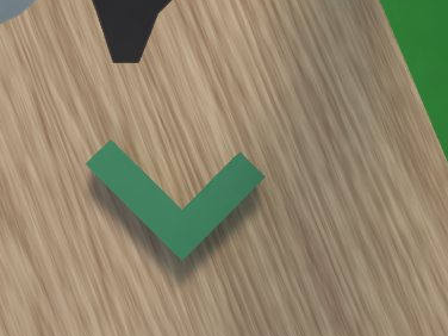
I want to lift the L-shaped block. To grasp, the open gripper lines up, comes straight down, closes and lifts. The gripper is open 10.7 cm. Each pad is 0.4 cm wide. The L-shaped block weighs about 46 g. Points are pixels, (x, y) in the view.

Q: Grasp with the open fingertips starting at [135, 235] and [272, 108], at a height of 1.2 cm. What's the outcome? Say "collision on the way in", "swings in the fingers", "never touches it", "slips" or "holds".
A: holds
